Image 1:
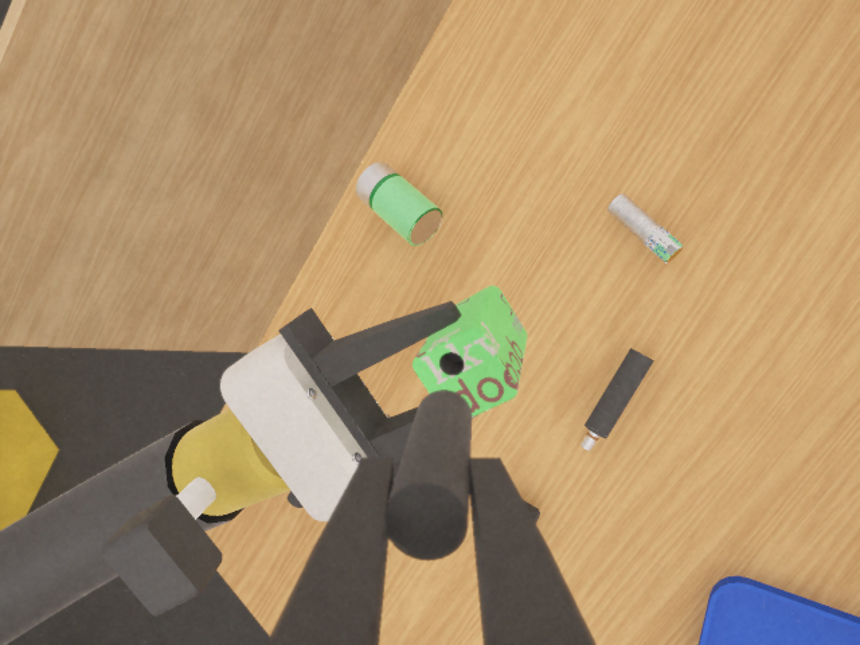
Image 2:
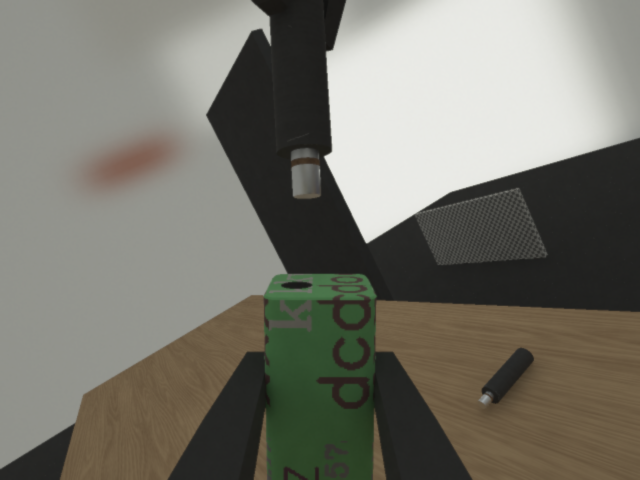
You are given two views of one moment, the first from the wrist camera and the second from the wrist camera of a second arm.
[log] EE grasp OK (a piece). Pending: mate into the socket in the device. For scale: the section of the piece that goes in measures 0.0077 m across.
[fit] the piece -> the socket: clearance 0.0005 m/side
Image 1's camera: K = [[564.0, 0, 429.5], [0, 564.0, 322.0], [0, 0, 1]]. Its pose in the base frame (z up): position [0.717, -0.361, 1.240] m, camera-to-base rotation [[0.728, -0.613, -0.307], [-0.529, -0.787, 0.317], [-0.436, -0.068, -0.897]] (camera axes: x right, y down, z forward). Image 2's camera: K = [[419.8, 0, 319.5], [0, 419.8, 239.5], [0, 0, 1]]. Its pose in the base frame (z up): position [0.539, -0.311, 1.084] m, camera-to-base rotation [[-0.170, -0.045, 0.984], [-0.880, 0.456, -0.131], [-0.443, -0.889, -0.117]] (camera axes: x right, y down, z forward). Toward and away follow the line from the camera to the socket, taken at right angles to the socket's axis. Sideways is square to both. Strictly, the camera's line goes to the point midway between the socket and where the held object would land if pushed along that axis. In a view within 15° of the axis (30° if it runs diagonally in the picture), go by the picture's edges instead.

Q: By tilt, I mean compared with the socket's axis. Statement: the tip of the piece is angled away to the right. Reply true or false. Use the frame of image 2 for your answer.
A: true
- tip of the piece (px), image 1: (446, 402)
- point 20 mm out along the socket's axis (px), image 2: (296, 213)
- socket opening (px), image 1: (451, 364)
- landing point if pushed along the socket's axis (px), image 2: (307, 283)
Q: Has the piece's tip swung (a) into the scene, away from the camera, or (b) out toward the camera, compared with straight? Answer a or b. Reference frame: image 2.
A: b
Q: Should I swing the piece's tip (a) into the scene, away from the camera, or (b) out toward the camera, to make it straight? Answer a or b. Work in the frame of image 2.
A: a
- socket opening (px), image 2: (296, 285)
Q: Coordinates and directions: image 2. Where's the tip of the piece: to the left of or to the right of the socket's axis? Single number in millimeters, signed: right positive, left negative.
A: +3
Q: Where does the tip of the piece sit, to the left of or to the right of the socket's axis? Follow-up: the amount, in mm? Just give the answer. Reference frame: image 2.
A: 3 mm right
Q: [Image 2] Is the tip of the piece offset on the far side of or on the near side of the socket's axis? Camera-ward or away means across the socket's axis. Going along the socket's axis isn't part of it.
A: far side
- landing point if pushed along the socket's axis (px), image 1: (460, 368)
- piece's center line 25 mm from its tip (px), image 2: (302, 107)
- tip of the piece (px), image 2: (307, 196)
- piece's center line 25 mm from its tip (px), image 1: (441, 433)
